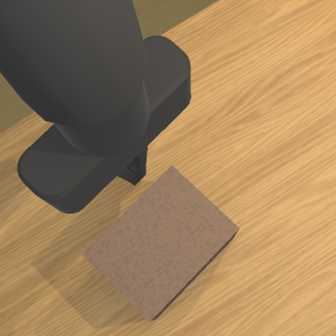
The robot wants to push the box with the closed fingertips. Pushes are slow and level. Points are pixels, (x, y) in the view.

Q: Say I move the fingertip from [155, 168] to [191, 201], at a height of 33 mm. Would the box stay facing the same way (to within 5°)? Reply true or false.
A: false
